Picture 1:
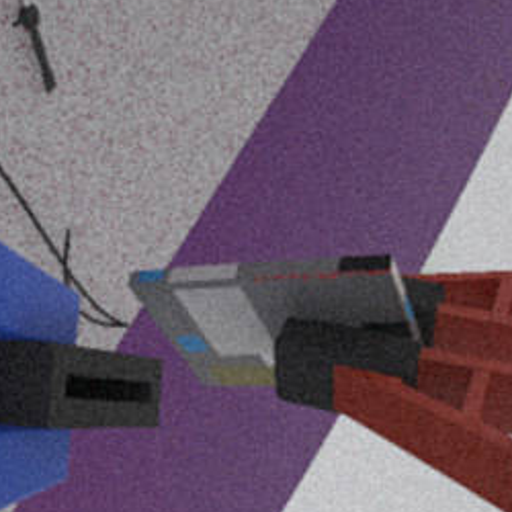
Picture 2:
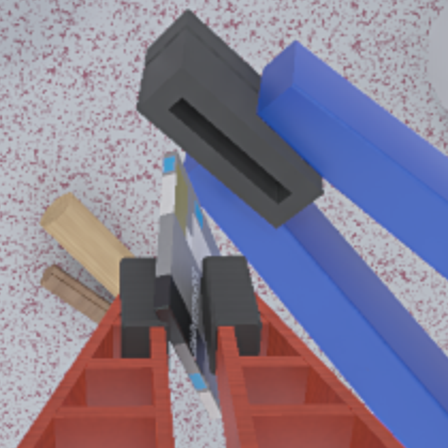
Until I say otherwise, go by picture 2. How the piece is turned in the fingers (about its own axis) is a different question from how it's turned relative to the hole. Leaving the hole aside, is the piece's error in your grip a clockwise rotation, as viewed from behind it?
No
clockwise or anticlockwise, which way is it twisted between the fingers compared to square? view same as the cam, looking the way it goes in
anticlockwise
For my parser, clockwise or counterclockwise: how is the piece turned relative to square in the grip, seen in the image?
counterclockwise
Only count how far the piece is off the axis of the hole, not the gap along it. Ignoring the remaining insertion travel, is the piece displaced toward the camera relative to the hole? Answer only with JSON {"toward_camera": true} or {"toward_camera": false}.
{"toward_camera": false}
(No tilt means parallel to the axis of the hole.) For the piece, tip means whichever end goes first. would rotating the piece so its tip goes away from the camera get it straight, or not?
yes
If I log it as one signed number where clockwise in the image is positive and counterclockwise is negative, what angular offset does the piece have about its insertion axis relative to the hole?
28°
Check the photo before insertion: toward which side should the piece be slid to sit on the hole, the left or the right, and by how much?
The right, 5 mm
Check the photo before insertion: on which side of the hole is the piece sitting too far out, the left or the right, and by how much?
The left, 5 mm
